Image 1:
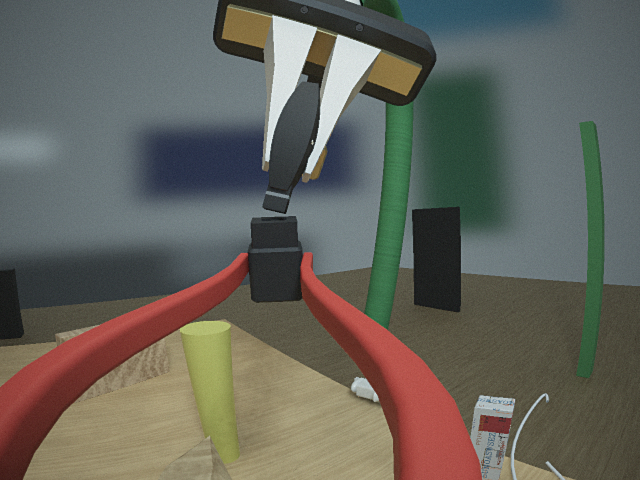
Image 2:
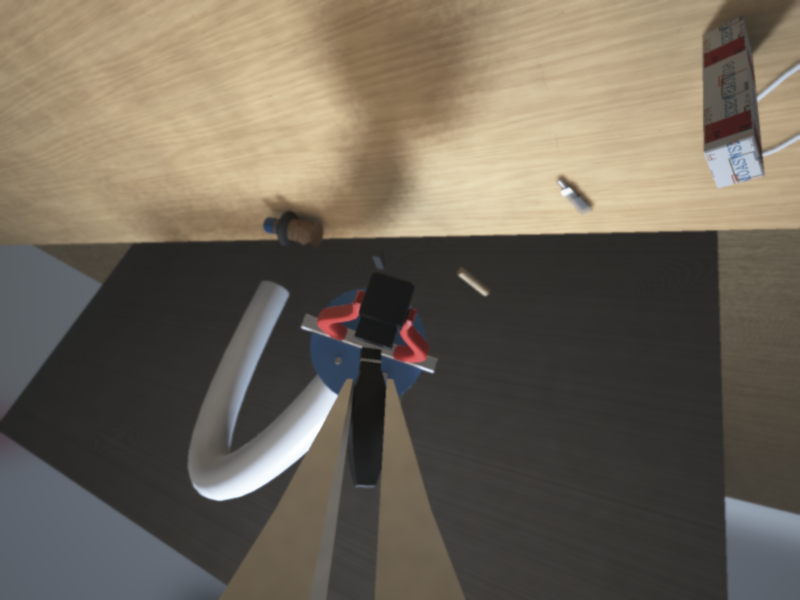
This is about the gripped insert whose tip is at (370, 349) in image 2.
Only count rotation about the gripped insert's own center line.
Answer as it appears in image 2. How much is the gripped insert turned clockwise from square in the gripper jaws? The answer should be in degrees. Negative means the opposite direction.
+17

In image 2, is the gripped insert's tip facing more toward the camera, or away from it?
away

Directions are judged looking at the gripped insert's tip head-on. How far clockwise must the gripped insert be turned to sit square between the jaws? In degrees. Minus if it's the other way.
+17
